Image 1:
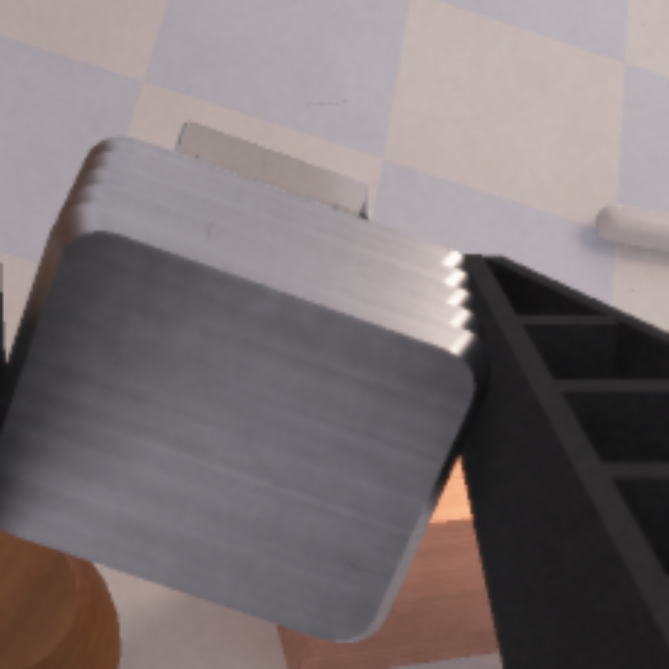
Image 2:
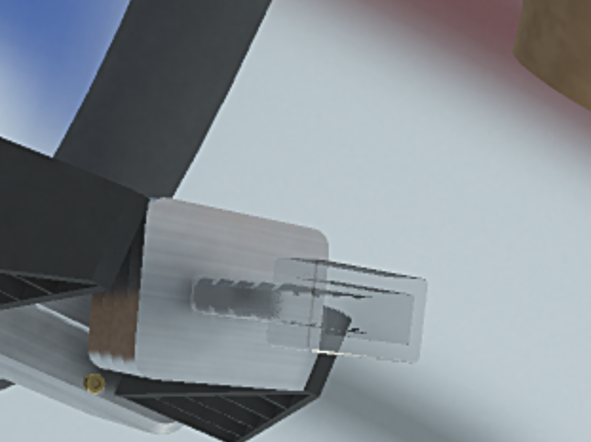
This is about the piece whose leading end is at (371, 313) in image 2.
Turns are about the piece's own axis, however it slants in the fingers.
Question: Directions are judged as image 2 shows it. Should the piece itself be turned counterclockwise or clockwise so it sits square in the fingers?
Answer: Clockwise
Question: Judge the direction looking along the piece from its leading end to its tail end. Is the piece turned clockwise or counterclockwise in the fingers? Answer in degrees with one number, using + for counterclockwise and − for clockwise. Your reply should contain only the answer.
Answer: +19
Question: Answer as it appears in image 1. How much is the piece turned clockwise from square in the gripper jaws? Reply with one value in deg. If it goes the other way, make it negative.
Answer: +19
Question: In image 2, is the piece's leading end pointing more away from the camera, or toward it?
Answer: Toward
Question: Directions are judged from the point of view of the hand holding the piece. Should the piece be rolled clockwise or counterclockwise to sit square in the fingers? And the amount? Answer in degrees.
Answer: Counterclockwise, 19°
